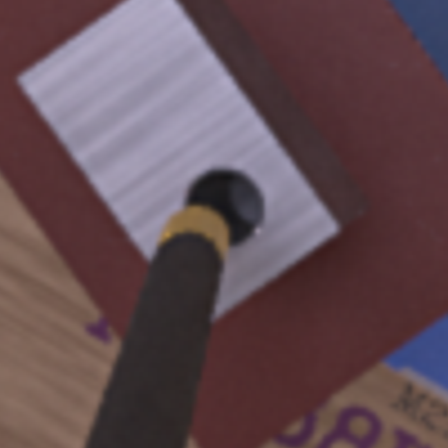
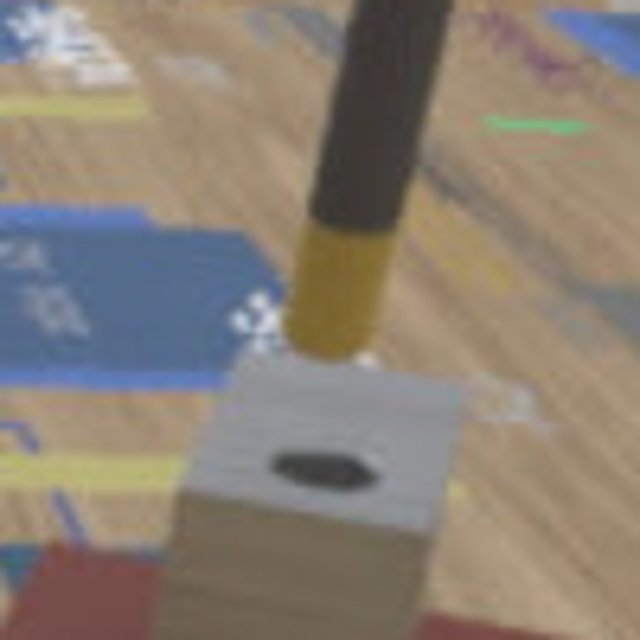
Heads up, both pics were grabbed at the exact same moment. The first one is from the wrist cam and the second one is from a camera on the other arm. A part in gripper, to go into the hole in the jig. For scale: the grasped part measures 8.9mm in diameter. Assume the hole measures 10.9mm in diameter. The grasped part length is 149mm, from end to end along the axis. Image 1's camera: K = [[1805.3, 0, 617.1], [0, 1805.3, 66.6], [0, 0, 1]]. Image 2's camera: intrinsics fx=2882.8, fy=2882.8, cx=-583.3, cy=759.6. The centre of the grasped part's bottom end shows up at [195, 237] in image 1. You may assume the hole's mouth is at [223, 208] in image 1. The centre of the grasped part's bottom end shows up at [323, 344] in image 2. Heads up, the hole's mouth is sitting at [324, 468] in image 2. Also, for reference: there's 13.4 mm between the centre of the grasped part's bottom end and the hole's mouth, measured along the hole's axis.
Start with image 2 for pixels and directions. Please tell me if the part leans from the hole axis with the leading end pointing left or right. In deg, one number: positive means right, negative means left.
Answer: -2
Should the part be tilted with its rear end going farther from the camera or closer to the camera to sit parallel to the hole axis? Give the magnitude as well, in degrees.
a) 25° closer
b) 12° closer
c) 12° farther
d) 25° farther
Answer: c
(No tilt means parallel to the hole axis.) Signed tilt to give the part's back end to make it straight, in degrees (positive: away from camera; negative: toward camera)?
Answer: +12°
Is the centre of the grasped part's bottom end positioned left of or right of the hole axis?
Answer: Left
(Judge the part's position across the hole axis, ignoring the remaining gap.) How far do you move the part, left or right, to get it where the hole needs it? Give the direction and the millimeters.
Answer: 2 mm right
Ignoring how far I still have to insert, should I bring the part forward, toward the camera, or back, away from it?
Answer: I should bring it back.
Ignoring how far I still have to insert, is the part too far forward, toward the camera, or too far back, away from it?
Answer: It's too far forward.
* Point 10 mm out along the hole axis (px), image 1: [208, 214]
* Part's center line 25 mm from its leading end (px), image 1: [181, 287]
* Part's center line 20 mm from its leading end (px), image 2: [365, 163]
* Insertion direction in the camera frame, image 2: [-0.03, 0.87, 0.49]
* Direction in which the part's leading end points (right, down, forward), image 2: [0.01, 0.76, 0.65]
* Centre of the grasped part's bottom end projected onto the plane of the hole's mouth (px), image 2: [299, 469]
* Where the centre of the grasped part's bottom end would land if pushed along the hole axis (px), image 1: [216, 227]
